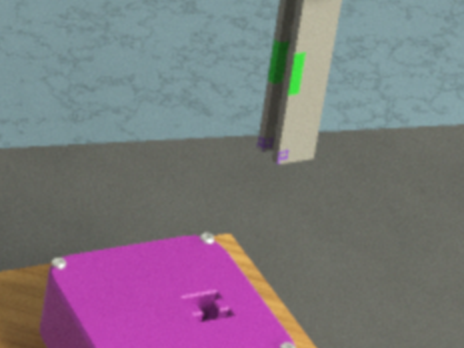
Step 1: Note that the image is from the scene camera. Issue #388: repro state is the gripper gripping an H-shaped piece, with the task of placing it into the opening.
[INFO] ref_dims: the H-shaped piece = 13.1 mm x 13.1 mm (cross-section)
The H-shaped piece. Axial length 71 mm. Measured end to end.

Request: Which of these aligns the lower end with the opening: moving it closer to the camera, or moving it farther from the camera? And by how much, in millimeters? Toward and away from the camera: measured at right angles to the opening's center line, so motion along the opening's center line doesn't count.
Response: 6.2 mm closer
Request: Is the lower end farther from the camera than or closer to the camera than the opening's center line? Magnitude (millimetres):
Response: 6.2 mm farther
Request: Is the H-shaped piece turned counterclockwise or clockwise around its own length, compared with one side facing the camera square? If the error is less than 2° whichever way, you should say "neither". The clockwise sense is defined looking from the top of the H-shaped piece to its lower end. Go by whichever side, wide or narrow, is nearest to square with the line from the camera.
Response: counterclockwise
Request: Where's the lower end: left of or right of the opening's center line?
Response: right
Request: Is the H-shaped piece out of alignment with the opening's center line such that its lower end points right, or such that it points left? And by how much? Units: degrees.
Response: 6.0° right
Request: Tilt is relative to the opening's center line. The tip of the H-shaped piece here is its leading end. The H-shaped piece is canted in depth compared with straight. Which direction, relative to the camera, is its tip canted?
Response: Toward the camera
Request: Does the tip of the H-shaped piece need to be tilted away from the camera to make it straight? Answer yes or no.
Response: yes
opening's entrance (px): (207, 305)
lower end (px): (284, 153)
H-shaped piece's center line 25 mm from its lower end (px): (296, 80)
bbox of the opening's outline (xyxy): [184, 291, 231, 320]
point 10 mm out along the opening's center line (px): (213, 284)
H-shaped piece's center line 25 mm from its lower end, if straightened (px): (304, 86)
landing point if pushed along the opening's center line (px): (241, 302)
